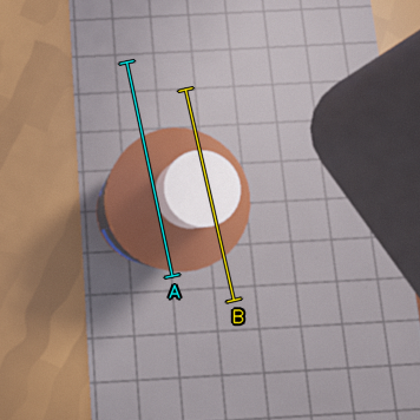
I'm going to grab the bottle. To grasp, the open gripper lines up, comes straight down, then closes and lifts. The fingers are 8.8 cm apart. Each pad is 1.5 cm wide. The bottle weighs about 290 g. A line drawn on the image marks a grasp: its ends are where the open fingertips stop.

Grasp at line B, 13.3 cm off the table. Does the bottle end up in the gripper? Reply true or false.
true
